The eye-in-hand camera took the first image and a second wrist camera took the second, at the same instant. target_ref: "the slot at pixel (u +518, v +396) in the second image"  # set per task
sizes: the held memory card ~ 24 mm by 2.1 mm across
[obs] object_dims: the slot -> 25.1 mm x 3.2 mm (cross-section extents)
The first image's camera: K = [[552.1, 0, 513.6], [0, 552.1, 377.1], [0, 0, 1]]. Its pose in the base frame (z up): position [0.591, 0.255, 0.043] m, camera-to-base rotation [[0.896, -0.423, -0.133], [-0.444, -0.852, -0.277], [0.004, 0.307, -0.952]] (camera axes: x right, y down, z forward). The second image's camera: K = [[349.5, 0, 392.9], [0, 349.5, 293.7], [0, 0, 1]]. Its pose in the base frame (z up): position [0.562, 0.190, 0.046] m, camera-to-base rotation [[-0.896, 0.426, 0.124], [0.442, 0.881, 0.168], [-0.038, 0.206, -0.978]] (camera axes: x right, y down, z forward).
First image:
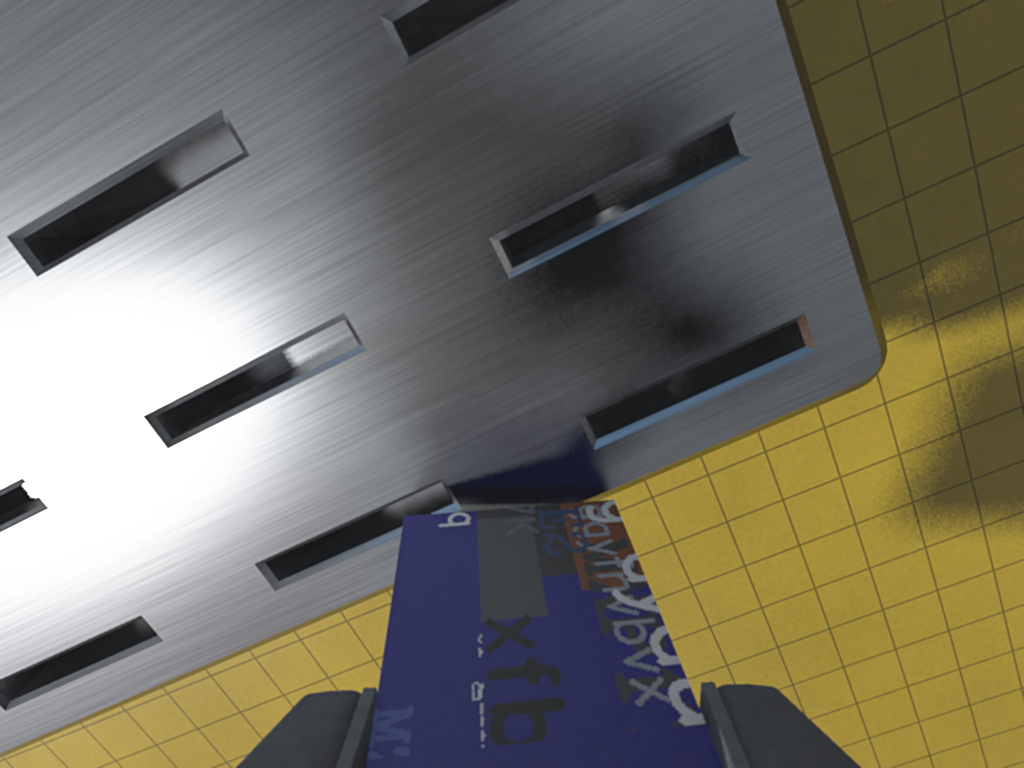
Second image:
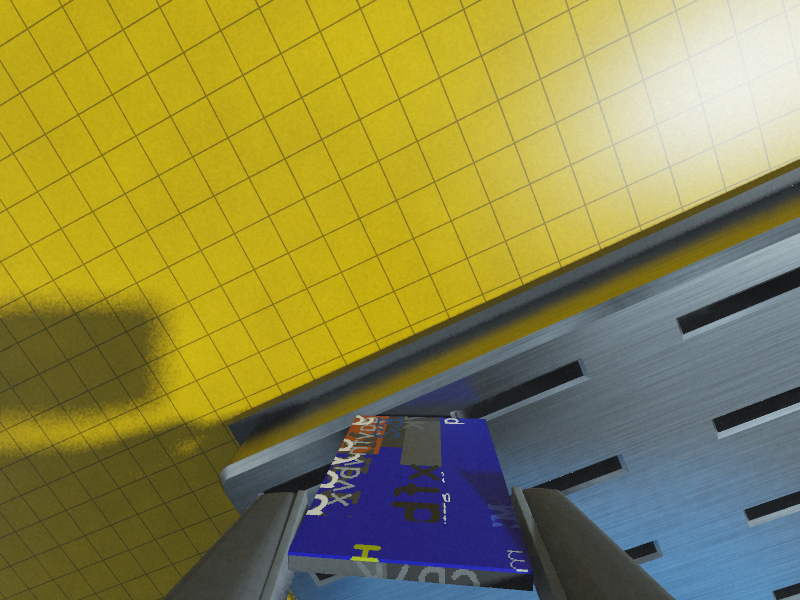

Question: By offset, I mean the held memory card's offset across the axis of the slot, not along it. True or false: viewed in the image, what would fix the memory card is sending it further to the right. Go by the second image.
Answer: True
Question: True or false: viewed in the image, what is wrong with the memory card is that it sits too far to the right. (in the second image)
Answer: False
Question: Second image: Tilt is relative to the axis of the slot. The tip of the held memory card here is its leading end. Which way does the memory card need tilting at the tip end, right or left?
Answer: Left
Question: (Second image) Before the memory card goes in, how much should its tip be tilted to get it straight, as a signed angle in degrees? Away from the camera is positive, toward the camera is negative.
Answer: -8°
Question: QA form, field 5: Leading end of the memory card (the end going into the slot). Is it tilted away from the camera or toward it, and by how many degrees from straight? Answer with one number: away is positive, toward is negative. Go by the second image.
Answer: 8°
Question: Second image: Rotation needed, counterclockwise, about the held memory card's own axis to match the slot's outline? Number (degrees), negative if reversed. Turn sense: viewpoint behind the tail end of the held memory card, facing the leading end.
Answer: 24
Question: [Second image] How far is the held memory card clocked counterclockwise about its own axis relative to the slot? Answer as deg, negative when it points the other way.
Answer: -24
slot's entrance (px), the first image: [356, 536]
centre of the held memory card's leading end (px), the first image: [510, 514]
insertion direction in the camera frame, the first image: [0.00, -0.31, 0.95]
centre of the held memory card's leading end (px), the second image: [419, 422]
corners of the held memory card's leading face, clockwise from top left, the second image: [356, 414], [485, 418], [485, 429], [357, 425]
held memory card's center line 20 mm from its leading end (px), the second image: [412, 491]
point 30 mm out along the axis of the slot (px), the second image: [607, 536]
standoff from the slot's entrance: 2.3 mm
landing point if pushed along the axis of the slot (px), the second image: [419, 415]
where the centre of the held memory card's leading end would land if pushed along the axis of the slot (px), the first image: [510, 503]
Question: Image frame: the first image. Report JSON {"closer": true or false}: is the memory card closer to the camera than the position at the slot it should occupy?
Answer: {"closer": true}
